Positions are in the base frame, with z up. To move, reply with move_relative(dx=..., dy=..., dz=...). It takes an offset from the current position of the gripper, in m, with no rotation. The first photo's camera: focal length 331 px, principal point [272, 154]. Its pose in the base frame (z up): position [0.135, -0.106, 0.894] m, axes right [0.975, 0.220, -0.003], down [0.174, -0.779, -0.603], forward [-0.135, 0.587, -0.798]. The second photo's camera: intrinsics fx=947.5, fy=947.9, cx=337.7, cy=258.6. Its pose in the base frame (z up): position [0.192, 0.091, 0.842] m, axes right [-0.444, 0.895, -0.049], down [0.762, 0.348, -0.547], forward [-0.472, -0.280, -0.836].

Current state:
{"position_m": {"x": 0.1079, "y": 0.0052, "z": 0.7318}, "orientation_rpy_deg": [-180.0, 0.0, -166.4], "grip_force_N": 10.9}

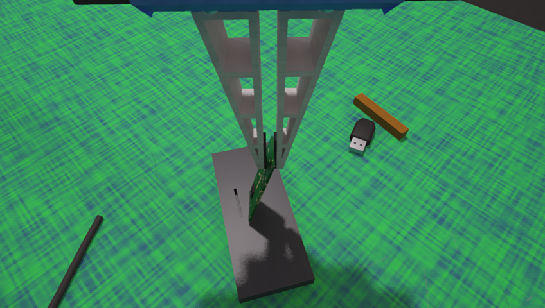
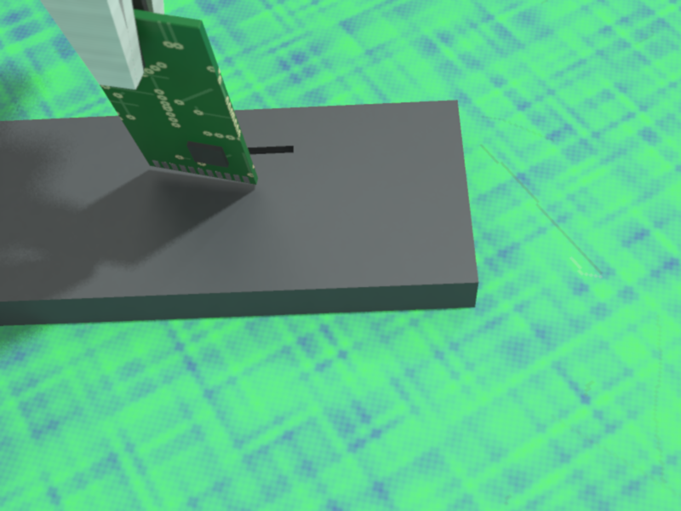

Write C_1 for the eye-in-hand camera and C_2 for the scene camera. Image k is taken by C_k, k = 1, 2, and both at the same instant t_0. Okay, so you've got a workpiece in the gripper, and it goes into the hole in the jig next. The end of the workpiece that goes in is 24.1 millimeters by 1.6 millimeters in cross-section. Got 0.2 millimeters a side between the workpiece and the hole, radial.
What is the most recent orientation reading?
[-180.0, 0.0, -166.4]
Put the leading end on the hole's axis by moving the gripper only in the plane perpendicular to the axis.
move_relative(dx=-0.0098, dy=0.0028, dz=0.0000)
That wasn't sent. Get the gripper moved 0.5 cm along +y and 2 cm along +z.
move_relative(dx=0.0000, dy=0.0050, dz=0.0200)
